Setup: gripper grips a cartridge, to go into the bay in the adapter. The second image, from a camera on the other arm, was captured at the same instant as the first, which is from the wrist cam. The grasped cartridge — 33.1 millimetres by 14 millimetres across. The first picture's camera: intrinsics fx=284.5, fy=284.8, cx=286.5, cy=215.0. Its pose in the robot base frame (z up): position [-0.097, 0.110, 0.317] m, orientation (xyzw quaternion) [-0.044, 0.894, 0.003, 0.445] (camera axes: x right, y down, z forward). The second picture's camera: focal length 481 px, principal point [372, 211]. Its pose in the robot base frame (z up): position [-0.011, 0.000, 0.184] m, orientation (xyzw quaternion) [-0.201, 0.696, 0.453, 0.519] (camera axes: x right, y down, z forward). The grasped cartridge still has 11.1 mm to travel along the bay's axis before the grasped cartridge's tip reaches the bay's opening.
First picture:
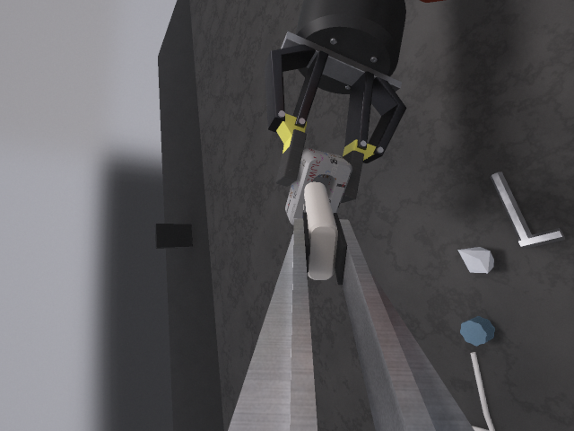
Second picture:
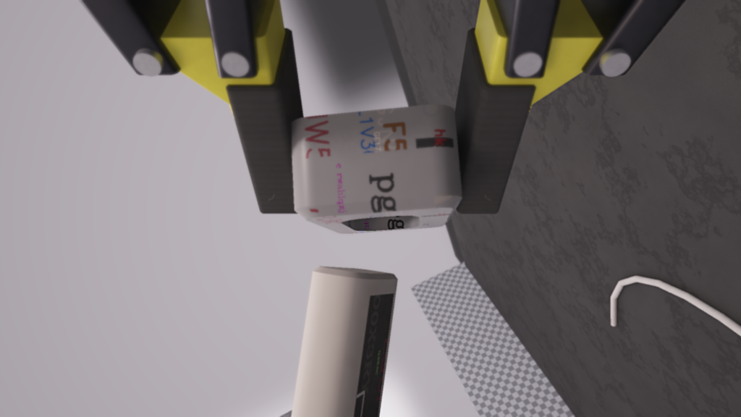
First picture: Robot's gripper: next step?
Swing the cartridge's rear end 11 degrees right and 2 degrees toward the bottom of the picture, pivoting on its tip. Roll it 14 degrees clockwise, as seen from its rear end. Shift the cartridge 6.9 mm right and 1.5 mm toward the bottom of the picture. Then slide it straight in.
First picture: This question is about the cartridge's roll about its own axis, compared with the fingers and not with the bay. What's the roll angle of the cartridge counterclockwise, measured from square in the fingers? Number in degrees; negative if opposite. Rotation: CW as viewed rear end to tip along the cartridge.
0
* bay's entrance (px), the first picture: [319, 199]
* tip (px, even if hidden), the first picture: [314, 204]
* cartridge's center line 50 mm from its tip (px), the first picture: [320, 244]
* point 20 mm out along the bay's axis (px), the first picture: [327, 211]
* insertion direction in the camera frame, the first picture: [-0.18, -0.47, 0.86]
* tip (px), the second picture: [359, 270]
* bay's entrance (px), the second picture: [383, 224]
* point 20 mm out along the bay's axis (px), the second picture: [389, 304]
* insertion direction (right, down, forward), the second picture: [-0.07, -0.99, 0.12]
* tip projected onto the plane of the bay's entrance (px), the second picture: [356, 226]
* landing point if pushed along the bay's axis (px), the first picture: [310, 197]
